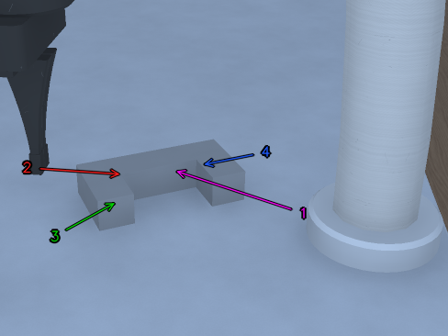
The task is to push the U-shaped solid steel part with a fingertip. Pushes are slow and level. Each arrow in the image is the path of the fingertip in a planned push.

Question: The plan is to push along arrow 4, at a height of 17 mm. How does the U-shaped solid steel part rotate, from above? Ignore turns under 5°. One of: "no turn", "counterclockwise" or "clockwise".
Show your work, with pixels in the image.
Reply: The push goes from (252, 154) to (205, 164).
In the image, it goes mostly left.
The center of mass is at (157, 178). Projected to the push's height, it's at (157, 173).
The push's line passes through the center of mass.
Pushing left, through the center of mass, slides it with almost no turn.
Answer: no turn
